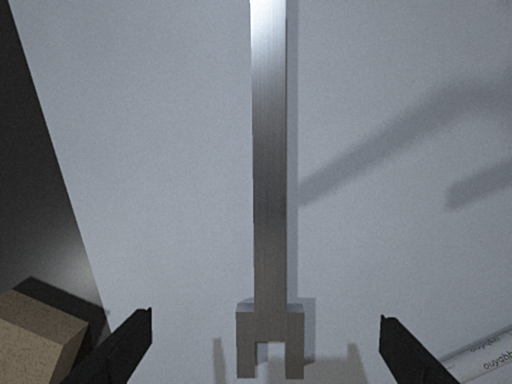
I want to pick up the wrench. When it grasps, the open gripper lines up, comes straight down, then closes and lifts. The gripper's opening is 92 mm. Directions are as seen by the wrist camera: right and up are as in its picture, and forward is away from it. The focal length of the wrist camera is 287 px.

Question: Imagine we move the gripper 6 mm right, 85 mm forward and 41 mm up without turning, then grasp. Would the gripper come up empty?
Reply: No

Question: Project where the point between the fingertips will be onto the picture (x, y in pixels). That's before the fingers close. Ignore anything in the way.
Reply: (269, 213)

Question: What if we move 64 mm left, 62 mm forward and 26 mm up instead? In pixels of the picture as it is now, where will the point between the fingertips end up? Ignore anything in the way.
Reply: (158, 239)

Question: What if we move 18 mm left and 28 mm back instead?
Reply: (207, 372)

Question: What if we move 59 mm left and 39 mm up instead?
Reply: (117, 232)

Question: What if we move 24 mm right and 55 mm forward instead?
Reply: (302, 284)
